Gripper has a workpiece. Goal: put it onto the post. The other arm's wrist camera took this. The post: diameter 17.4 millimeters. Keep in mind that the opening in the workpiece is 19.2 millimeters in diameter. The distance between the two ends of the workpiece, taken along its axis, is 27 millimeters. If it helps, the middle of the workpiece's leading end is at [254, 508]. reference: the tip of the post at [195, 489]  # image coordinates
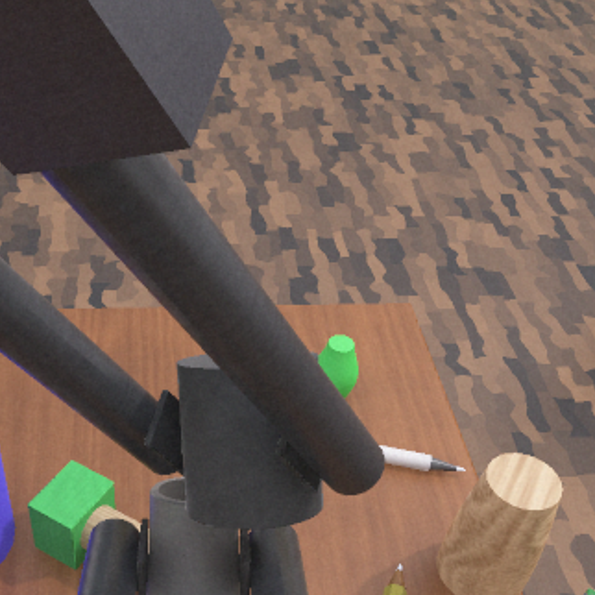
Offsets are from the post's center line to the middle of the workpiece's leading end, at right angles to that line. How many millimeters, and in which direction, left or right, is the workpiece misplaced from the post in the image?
11.1 mm, right
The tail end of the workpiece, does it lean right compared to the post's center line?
No
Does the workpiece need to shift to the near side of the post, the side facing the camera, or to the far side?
far
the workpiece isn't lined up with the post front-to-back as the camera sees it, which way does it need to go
back, away from the camera
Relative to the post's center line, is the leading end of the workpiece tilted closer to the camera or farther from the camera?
Closer
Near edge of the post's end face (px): [193, 504]
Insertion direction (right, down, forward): [-0.02, 0.97, 0.25]
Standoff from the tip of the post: 1.2 mm
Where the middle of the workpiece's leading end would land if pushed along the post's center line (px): [254, 514]
